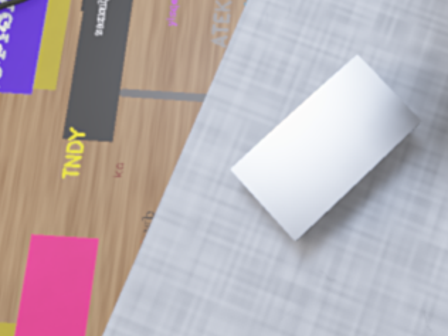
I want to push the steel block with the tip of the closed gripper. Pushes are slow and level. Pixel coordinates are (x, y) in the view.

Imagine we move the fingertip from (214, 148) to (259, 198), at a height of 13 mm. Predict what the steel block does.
It slides, and turns counterclockwise by about 25° (seen from above).
